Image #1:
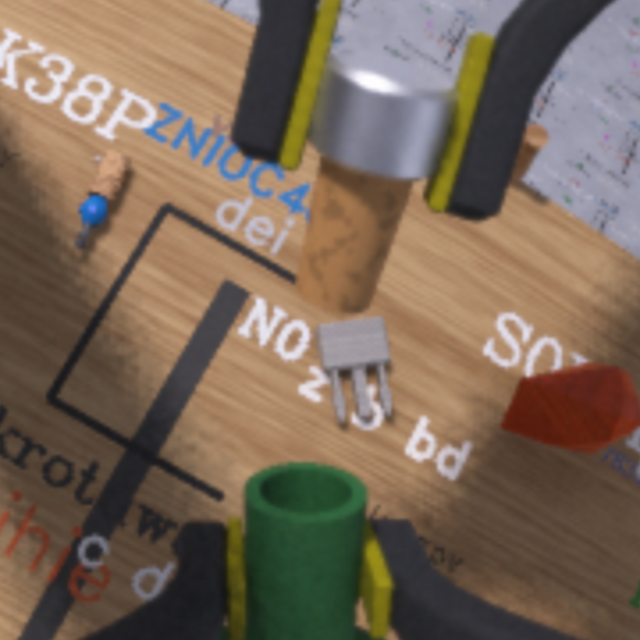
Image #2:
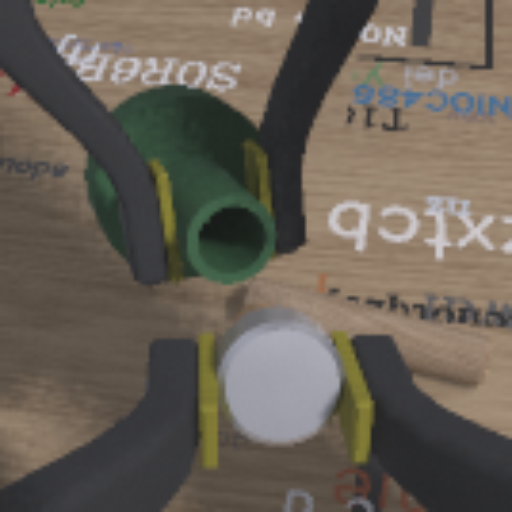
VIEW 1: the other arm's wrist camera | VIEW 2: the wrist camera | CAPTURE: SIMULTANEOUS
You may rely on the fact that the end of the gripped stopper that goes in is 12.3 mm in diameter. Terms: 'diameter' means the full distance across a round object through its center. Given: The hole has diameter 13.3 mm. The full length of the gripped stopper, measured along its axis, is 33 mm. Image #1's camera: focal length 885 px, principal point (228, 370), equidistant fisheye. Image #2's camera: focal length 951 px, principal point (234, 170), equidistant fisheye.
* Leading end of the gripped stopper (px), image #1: (332, 293)
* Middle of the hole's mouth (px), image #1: (305, 490)
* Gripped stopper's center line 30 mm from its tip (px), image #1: (388, 89)
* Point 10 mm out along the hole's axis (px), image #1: (308, 426)
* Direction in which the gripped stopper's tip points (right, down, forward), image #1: [-0.18, 0.81, 0.55]
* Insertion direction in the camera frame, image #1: [0.00, 0.93, 0.36]
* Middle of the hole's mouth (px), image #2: (231, 240)
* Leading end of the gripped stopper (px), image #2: (261, 333)
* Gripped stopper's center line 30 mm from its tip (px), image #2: (280, 380)
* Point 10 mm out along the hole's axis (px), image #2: (246, 256)
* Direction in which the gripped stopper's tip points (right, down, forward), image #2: [-0.06, -0.04, 1.00]
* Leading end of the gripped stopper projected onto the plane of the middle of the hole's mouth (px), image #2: (219, 278)
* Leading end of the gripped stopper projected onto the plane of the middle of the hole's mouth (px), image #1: (324, 467)
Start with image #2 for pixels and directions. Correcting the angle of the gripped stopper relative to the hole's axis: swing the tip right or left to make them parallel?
Left
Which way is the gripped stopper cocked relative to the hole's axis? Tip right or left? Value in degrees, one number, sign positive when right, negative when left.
+12
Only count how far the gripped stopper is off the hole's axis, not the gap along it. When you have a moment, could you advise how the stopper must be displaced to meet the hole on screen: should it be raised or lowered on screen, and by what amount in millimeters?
Raised, 7.5 mm
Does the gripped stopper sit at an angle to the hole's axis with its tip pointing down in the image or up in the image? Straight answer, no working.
Down
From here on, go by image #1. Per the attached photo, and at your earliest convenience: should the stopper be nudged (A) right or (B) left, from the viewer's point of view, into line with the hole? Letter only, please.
B
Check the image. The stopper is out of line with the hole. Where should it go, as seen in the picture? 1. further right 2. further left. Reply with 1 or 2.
2
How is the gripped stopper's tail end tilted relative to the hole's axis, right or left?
Right
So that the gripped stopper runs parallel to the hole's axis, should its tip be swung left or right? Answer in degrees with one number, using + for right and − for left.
+12
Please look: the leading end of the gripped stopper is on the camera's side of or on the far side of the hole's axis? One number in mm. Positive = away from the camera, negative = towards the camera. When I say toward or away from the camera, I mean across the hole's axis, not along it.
+7.4
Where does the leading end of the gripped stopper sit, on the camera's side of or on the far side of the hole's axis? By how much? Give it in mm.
Far side, 7.4 mm
